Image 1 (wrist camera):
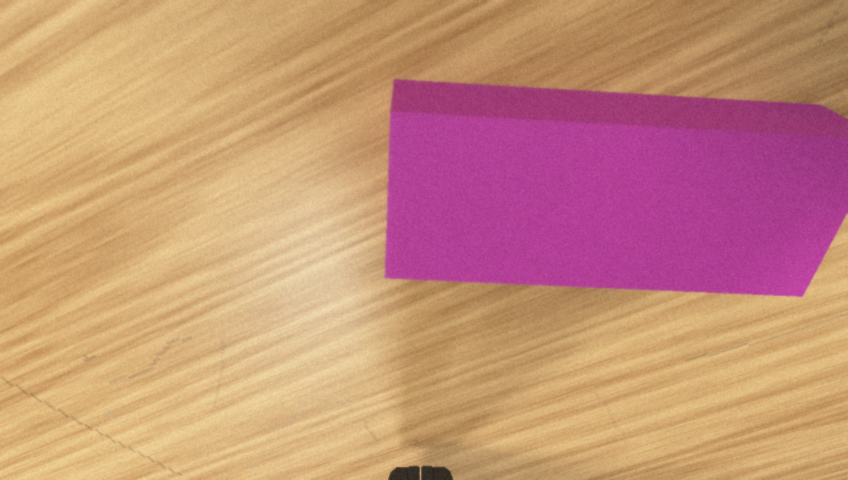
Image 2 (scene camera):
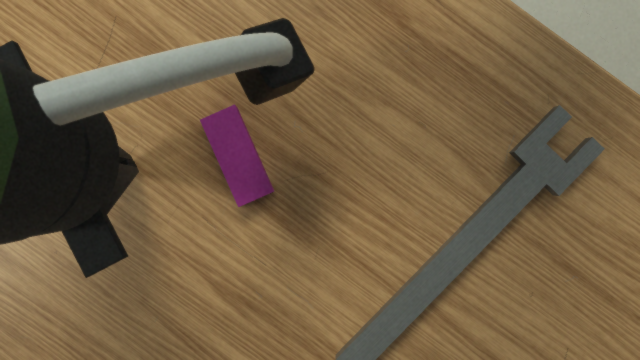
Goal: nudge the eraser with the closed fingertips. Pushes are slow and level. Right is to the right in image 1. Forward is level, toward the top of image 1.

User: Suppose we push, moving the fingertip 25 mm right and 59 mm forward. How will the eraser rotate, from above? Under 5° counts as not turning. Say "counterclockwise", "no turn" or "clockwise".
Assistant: no turn
